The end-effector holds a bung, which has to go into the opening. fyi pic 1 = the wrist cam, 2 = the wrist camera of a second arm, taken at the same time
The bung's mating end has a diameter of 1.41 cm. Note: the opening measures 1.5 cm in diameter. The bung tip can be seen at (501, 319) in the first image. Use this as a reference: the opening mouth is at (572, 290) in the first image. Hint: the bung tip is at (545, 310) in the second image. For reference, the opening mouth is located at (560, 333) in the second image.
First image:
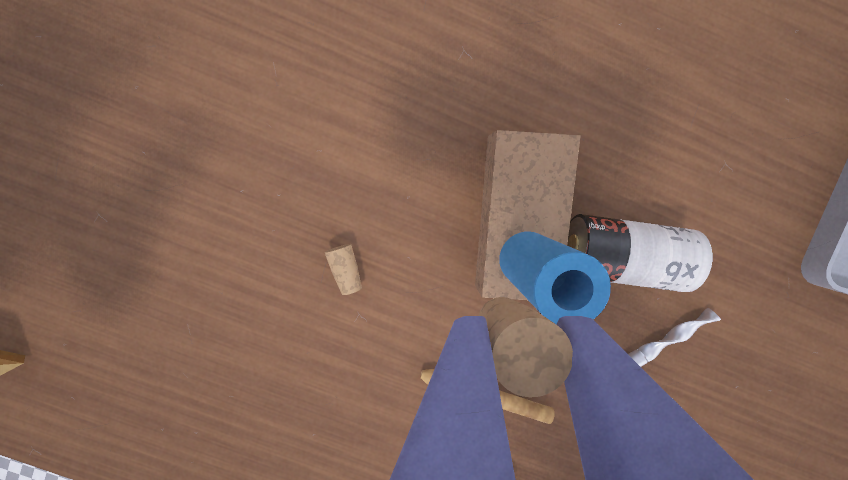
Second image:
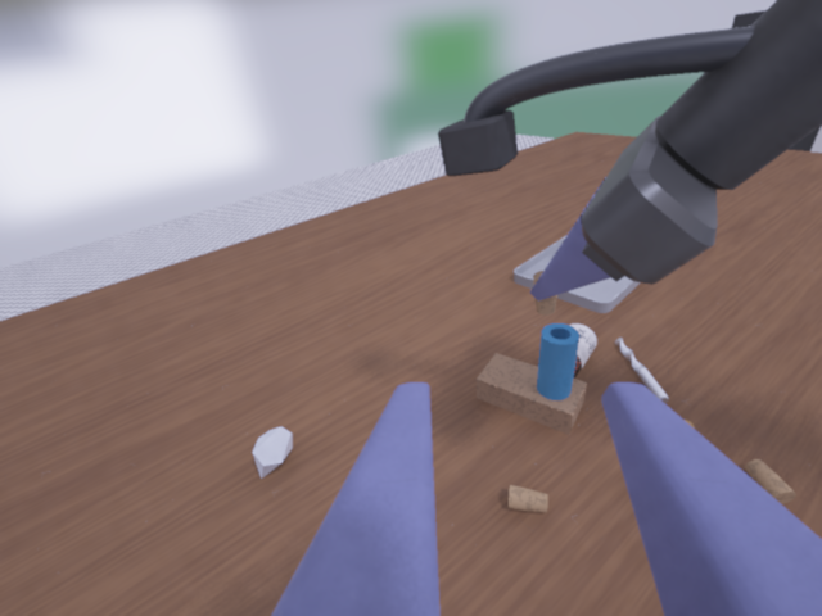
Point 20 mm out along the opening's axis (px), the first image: (598, 308)
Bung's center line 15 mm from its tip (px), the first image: (517, 339)
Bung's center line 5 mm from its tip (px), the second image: (545, 303)
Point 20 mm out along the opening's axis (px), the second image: (563, 311)
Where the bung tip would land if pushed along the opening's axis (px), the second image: (541, 359)
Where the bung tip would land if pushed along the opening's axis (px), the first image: (475, 278)
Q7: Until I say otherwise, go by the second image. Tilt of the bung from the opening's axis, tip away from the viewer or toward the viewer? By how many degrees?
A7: 1° toward
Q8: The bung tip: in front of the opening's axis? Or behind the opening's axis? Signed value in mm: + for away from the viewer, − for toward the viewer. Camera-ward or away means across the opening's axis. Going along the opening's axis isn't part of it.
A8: -33.0
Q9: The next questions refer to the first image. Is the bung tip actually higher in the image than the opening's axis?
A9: Yes
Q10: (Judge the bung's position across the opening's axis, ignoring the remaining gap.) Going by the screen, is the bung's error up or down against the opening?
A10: The error is up on the screen.
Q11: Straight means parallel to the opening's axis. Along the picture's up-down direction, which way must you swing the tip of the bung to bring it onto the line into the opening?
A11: Upward
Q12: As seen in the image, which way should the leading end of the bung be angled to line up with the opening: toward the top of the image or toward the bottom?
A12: top
